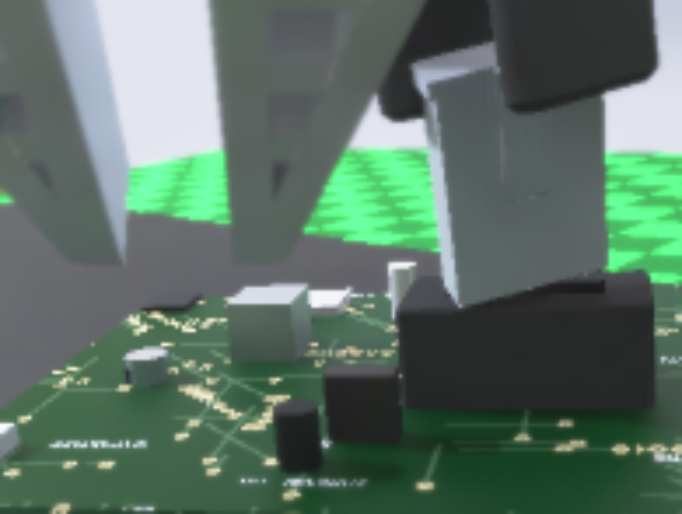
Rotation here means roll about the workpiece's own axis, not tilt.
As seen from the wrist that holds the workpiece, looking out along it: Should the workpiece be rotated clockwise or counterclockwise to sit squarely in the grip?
counterclockwise
